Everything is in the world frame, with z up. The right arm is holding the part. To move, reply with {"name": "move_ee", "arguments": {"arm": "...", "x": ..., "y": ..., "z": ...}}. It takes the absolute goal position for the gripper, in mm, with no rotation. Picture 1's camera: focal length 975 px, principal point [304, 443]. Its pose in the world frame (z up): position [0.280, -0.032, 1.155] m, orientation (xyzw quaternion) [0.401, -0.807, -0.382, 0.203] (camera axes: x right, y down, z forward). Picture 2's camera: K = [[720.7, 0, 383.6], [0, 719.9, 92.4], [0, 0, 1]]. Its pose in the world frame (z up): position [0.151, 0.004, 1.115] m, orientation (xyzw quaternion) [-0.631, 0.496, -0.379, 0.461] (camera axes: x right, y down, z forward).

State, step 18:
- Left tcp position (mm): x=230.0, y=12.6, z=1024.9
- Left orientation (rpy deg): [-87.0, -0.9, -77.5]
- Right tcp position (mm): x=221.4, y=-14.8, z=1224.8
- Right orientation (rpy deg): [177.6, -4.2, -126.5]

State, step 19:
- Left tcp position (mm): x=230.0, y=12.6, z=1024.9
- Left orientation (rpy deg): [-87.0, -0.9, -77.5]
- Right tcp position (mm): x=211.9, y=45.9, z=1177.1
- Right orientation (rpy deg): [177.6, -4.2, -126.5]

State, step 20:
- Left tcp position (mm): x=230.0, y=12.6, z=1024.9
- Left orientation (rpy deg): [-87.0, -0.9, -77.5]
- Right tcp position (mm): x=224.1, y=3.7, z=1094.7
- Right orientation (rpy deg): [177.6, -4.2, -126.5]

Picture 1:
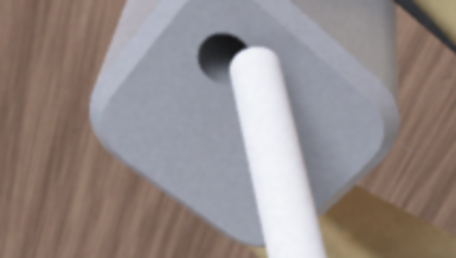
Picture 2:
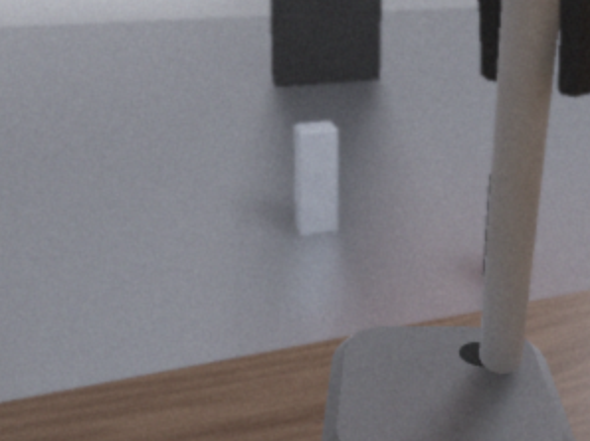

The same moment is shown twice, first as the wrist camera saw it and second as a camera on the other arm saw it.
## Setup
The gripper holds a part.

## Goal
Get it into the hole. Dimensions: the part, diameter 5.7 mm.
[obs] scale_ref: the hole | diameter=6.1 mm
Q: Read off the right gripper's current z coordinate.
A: 1094.7 mm

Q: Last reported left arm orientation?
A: [-87.0, -0.9, -77.5]

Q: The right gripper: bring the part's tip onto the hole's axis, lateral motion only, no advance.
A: {"name": "move_ee", "arguments": {"arm": "right", "x": 226.2, "y": 6.4, "z": 1094.4}}
